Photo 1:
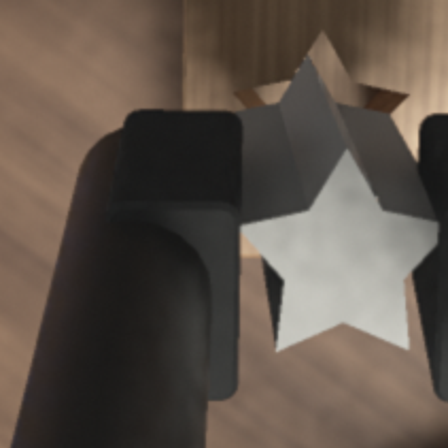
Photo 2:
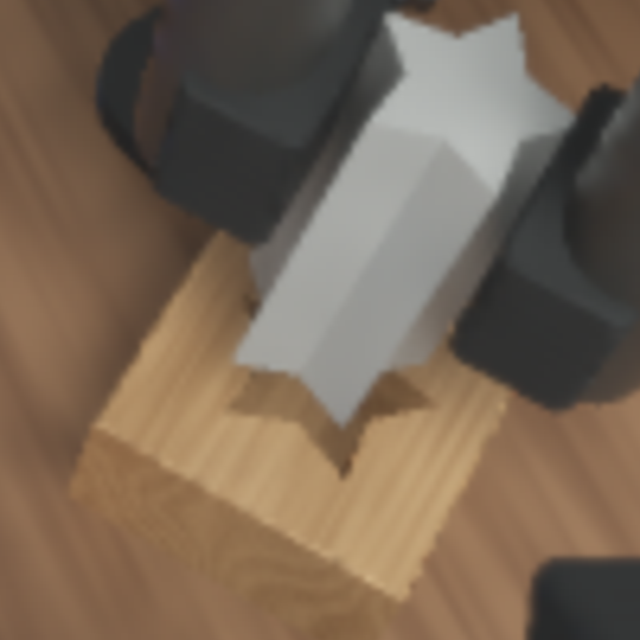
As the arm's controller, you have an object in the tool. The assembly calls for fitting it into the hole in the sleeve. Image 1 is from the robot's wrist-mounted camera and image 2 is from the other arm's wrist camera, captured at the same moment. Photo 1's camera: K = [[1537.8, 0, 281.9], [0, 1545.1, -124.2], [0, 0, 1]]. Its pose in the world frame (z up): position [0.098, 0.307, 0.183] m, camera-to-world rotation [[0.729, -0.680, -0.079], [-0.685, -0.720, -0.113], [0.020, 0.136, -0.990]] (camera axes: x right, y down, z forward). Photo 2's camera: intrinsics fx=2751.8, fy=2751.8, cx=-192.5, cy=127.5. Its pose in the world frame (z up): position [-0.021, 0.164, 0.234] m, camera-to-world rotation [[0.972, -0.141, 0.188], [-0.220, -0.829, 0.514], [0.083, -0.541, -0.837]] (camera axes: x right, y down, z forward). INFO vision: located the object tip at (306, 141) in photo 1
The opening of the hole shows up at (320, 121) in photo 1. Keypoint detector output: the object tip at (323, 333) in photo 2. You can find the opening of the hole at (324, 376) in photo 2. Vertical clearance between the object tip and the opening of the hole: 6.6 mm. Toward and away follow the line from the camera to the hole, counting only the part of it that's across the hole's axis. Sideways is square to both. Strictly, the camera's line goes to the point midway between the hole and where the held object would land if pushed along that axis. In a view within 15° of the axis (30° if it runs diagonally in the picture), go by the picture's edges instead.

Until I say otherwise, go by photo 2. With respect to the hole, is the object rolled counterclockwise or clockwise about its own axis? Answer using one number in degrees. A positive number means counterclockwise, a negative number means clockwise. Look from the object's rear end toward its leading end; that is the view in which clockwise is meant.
0
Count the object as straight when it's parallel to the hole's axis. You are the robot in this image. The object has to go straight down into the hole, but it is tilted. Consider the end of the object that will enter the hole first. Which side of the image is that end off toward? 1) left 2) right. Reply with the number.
1
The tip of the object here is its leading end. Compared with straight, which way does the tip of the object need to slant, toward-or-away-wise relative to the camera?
Away from the camera
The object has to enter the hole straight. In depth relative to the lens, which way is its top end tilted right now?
Away from the lens
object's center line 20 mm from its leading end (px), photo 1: (323, 195)
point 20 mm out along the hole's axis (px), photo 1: (329, 180)
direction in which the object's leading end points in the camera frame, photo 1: [-0.07, -0.09, 0.99]
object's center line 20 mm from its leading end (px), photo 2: (395, 215)
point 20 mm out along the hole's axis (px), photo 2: (380, 267)
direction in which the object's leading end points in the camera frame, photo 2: [-0.15, 0.55, 0.82]
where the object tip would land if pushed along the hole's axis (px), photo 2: (305, 367)
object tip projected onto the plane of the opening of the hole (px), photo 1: (304, 122)
